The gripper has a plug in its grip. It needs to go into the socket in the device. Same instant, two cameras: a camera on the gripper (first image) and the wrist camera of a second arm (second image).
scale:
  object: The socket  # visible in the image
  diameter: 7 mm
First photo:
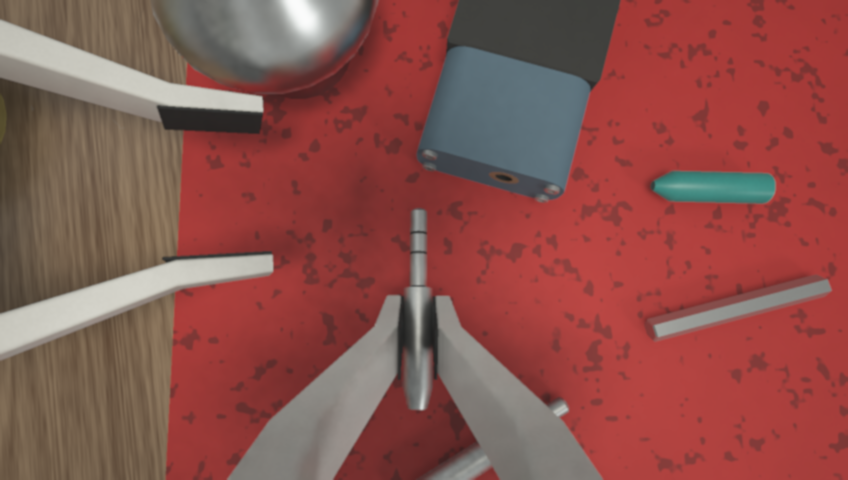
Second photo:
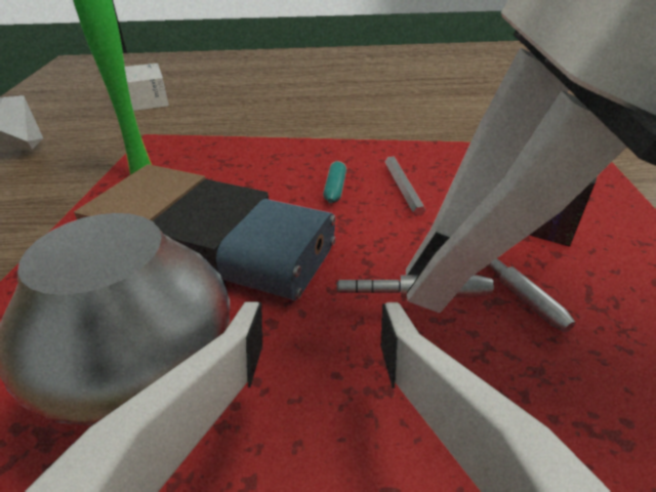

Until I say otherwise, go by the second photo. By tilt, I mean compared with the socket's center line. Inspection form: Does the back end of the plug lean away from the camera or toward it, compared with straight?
The back end leans 9° away from the camera.
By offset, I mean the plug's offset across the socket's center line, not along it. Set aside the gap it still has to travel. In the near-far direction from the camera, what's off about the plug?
It's too near the camera.
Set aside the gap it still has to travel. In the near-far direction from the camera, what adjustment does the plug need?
Move it farther from the camera.
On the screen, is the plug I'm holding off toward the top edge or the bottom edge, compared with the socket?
bottom
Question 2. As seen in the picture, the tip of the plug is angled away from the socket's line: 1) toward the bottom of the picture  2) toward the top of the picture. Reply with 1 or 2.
1
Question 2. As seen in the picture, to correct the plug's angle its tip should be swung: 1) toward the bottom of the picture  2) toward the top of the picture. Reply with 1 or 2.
2
